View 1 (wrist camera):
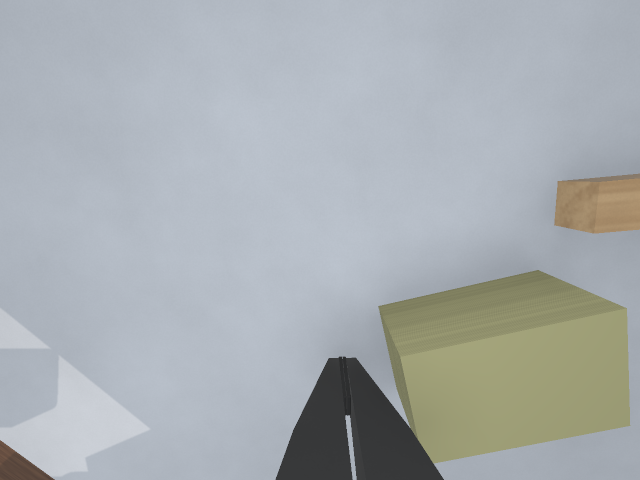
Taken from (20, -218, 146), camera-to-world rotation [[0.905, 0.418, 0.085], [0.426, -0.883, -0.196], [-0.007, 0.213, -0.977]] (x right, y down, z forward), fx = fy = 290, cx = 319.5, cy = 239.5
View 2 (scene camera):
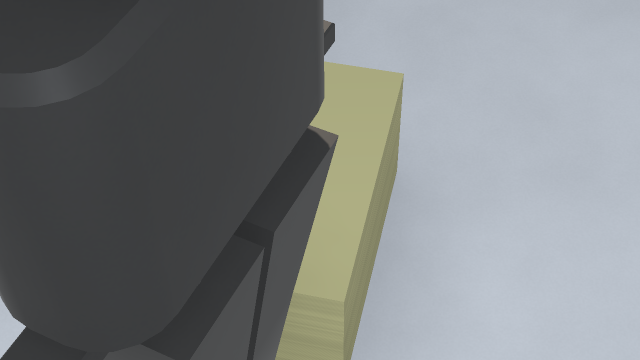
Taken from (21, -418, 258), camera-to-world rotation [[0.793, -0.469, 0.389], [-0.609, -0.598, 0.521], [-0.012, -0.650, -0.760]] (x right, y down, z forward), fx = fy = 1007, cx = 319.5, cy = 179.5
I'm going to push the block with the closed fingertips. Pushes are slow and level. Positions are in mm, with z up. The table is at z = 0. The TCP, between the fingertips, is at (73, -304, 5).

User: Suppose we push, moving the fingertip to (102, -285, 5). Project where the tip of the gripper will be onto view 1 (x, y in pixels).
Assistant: (406, 356)

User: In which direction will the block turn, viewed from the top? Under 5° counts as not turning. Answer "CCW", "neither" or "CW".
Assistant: neither

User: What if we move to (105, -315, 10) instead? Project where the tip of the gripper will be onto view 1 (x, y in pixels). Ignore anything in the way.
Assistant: (386, 409)
